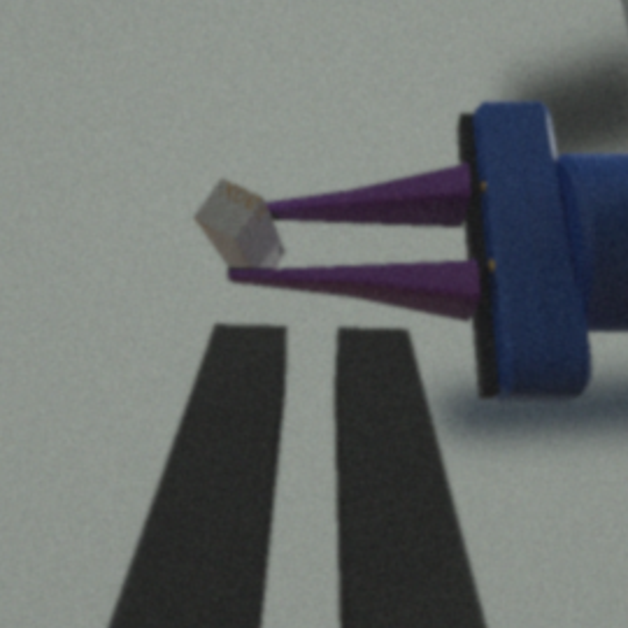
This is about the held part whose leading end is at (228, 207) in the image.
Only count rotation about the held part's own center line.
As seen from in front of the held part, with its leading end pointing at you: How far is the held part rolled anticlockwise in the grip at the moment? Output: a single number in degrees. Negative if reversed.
-27

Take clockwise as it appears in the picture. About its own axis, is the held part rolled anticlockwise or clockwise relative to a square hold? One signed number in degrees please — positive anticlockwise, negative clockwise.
-27

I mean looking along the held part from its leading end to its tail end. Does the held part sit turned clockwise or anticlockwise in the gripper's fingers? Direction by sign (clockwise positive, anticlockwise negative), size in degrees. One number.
27

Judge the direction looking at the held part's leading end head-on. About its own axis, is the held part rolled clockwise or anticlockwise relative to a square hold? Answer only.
clockwise
